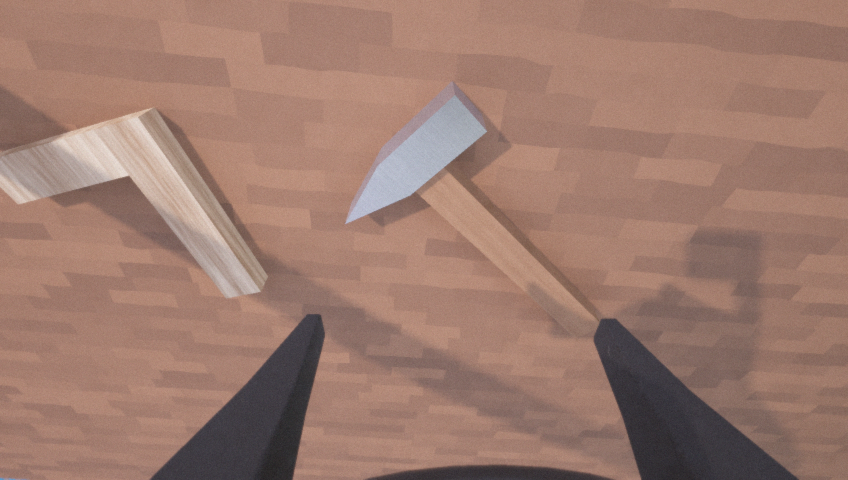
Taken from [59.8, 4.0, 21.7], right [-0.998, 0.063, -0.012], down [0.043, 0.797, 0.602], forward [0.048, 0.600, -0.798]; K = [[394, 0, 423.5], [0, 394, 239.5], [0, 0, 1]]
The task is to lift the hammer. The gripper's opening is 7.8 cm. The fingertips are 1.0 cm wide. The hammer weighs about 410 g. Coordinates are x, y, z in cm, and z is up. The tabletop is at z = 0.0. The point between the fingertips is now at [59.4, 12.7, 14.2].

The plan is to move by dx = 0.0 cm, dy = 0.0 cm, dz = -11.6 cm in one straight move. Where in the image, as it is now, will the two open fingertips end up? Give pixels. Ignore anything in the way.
[371, 151] and [521, 153]

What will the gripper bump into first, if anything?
Nothing

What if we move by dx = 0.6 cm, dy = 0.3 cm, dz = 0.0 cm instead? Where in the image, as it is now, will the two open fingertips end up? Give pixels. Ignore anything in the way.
[303, 330] and [573, 335]

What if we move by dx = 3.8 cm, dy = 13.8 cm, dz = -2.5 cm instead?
[319, 458] and [461, 461]
